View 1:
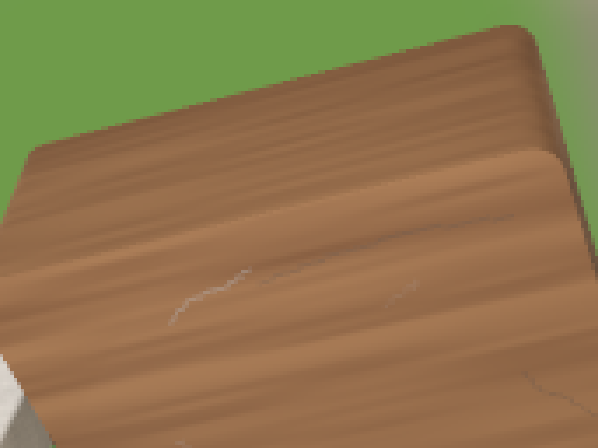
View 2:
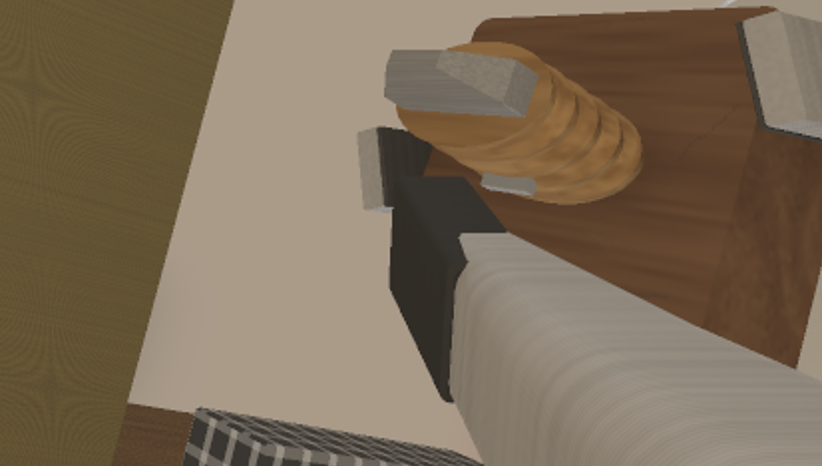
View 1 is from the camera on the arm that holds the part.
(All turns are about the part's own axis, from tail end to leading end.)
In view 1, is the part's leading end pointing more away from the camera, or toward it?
away

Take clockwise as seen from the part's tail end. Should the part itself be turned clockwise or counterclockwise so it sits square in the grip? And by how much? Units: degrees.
clockwise, 17.0°

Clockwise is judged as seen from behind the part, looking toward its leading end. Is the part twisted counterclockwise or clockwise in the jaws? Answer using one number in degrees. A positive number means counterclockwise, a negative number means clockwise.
17.0
